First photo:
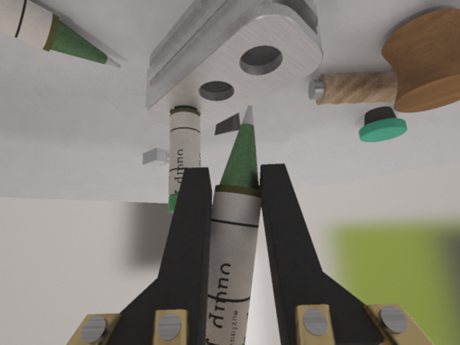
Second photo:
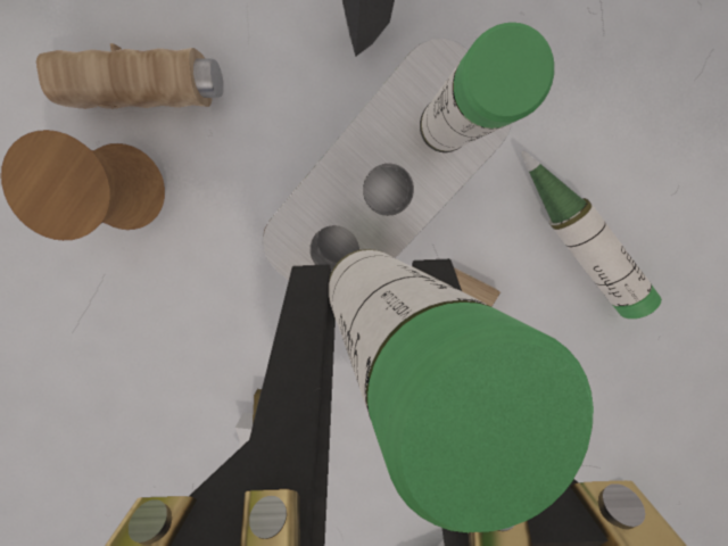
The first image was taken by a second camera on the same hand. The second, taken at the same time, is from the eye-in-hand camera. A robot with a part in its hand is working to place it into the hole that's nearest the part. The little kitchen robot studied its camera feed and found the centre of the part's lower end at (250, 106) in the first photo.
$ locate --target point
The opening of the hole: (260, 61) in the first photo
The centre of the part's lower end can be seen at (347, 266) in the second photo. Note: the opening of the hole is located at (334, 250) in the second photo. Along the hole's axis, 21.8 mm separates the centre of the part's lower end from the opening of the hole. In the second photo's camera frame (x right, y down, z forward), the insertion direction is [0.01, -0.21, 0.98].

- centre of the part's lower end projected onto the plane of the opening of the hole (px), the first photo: (246, 59)
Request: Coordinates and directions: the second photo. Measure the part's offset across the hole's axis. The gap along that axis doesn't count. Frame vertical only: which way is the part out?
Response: Toward the bottom
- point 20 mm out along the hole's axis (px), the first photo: (264, 104)
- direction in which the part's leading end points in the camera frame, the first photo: [0.14, -0.97, 0.18]
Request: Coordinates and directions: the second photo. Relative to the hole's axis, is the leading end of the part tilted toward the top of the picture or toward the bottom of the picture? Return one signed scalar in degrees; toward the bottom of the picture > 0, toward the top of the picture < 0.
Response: 3
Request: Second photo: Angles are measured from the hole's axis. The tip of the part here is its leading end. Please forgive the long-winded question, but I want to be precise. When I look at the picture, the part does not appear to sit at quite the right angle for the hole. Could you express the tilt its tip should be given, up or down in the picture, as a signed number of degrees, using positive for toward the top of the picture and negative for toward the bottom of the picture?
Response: +3°
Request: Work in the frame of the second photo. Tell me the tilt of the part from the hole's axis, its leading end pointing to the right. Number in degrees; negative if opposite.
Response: -10
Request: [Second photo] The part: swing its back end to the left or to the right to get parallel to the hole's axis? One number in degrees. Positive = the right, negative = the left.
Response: -10
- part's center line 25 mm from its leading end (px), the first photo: (241, 167)
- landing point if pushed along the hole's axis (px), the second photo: (351, 254)
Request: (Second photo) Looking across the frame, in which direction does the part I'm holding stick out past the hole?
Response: To the right.
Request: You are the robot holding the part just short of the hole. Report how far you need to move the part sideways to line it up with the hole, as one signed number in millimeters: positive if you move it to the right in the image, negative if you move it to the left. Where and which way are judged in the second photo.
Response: -6.1 mm
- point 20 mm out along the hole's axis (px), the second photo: (329, 260)
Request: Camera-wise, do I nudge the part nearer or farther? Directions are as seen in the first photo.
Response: farther
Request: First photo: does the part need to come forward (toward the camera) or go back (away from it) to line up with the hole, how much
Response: back, 2.6 mm
